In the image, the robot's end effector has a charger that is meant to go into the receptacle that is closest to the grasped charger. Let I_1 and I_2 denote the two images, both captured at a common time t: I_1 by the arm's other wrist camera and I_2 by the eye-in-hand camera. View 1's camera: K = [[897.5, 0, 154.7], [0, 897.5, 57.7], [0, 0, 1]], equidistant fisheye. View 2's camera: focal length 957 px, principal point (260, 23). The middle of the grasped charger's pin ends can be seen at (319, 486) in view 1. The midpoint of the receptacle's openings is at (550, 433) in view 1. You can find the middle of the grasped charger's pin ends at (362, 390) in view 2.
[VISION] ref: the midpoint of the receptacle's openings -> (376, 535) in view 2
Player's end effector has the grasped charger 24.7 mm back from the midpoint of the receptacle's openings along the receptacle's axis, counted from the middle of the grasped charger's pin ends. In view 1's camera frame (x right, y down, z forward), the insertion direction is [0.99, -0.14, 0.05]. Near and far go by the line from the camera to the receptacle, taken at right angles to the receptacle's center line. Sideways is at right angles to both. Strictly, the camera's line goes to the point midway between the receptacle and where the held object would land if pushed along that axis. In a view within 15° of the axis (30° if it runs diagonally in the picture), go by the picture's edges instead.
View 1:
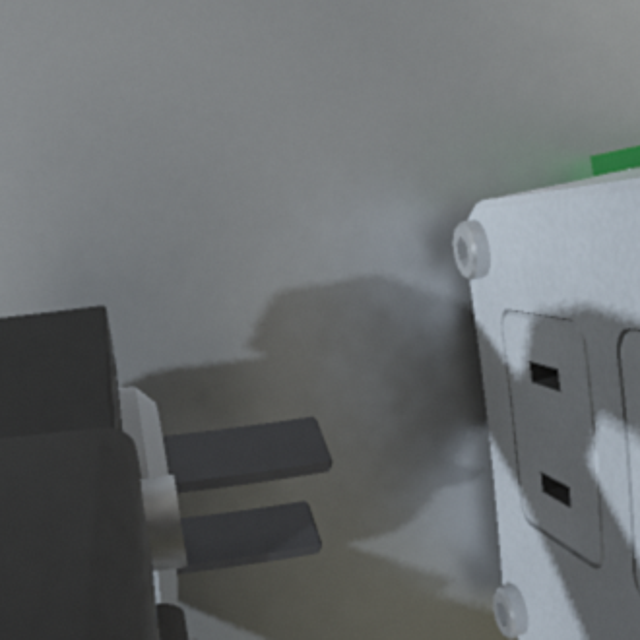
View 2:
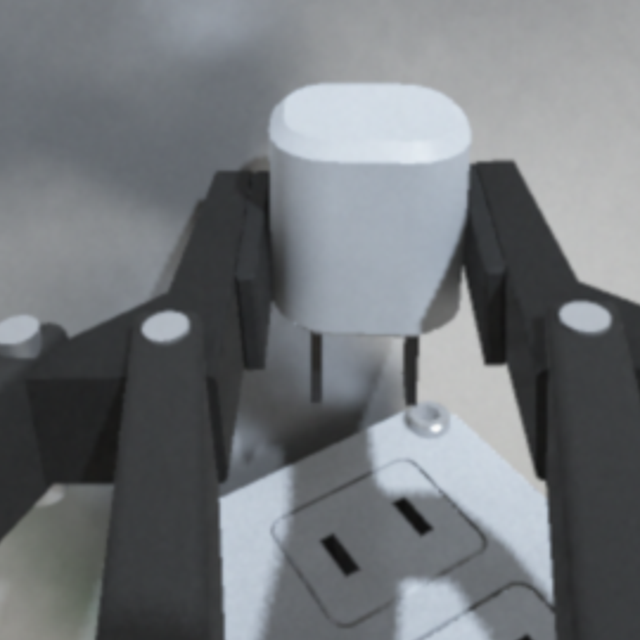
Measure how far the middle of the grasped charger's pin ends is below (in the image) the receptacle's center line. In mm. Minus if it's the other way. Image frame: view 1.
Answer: 0
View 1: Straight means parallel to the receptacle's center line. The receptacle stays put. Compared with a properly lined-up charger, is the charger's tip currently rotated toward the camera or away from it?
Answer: The tip is rotated 4° away from the camera.
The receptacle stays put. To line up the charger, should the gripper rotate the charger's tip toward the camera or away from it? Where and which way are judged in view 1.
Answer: Rotate the tip 4° toward the camera.
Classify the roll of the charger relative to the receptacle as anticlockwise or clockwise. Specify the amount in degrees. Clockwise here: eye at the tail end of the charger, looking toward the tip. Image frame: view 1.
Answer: clockwise, 32°
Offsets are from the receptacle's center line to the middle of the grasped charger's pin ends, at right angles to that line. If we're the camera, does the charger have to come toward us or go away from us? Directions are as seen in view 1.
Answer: toward us
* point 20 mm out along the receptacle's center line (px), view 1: (368, 479)
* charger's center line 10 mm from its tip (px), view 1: (220, 501)
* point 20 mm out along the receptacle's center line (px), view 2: (369, 422)
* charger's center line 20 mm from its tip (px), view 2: (365, 266)
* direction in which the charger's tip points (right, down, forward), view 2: [0.02, 0.94, 0.34]
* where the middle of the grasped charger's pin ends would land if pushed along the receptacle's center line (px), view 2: (371, 529)
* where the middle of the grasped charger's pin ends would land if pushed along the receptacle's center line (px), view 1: (545, 432)
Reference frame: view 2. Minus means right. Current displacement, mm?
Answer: 1 mm
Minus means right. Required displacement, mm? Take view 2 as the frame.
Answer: -1 mm
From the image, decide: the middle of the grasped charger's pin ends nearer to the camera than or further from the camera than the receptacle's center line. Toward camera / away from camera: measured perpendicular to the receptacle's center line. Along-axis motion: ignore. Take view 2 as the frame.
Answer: further
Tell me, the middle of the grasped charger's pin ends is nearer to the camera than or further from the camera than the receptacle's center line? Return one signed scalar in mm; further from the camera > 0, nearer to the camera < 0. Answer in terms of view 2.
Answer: 1
